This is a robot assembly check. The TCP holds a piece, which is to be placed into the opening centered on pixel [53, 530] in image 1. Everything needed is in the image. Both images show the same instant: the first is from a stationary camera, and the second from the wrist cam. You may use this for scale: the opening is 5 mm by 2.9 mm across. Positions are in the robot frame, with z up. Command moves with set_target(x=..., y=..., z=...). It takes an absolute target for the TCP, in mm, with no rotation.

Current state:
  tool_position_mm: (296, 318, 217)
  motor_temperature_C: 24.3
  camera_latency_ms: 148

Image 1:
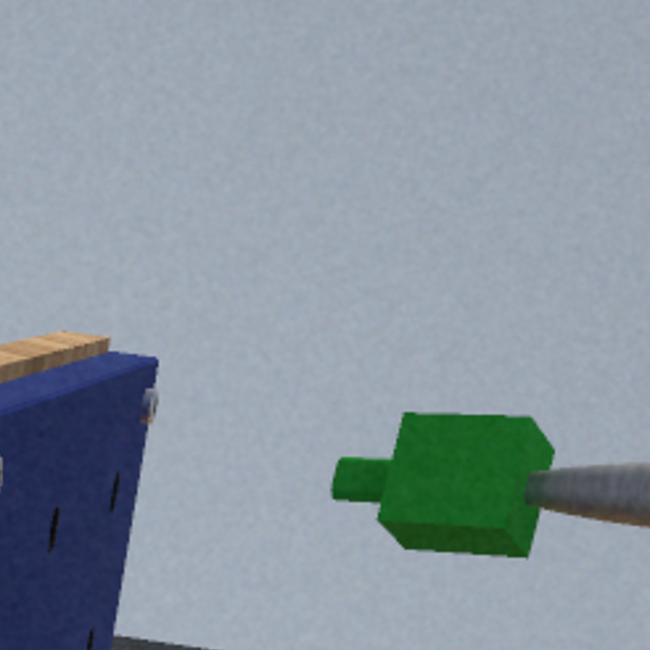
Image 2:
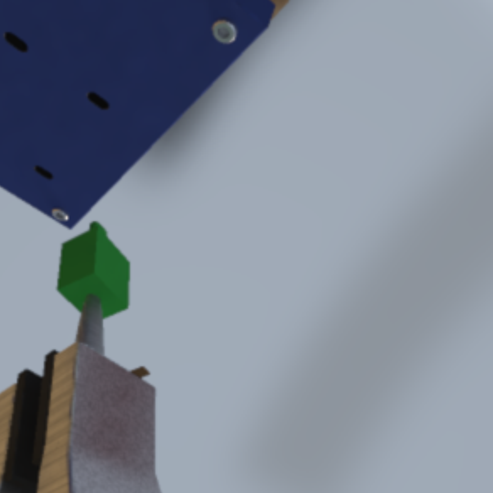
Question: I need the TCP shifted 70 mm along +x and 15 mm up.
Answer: set_target(x=366, y=318, z=232)
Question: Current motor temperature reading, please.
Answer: 24.3 C
